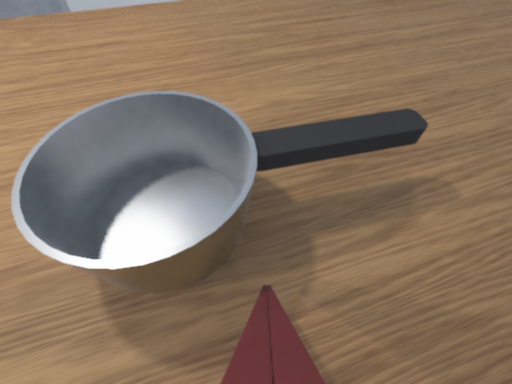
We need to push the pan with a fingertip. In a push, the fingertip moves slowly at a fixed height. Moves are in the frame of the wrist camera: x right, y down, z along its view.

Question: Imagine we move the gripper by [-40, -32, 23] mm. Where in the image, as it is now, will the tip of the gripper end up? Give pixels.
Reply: [205, 229]

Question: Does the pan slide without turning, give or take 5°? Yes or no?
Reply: Yes
